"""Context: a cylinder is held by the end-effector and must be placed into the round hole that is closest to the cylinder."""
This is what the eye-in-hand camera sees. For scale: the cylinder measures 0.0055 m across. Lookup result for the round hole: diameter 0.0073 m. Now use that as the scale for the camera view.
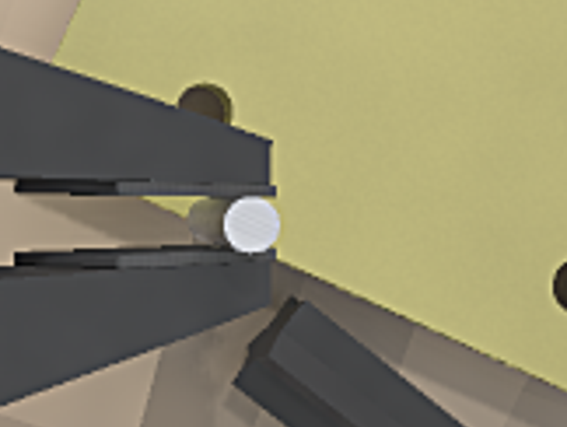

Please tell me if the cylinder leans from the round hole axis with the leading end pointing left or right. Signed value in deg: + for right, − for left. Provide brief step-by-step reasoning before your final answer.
Leading end at [209, 219]
30 mm back along its center line: [244, 223]
If it were straight, that would be at [255, 223]
The difference has a component of 10.7 px left
At about 9.61 px/mm, that's 10.7 / 9.61 = 1.1 mm
Its back end leans asin(1.1 / 30) = 2° that way, so its leading end points right
So: +2
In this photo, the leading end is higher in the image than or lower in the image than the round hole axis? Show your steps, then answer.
Leading end at [209, 219], round hole at [204, 111]
Gap along the axis ≈ 5.9 mm
Pushed straight in, it lands at [202, 218]
Its miss has a component of 106.9 px down in the image
Scale that way ≈ 7.98 px/mm
Offset = 106.9 / 7.98 = 13.4 mm
So: Lower
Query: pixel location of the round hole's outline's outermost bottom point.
[204, 141]
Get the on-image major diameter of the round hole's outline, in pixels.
58
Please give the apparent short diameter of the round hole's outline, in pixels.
57
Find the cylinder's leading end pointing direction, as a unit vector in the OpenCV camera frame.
[-0.11, 0.00, 0.99]
